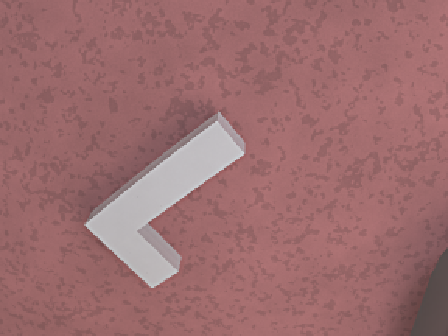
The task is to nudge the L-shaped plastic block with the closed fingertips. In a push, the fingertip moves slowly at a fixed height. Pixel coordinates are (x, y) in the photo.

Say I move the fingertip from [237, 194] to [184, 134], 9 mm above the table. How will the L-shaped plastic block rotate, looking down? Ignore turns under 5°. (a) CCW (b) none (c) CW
a
